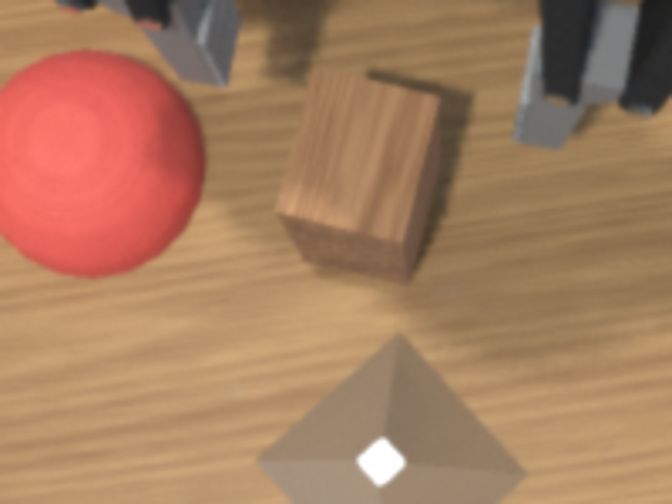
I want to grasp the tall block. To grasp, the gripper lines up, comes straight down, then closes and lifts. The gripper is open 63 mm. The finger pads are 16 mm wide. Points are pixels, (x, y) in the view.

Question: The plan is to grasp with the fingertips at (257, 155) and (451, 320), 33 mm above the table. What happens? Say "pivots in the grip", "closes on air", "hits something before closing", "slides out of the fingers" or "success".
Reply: success
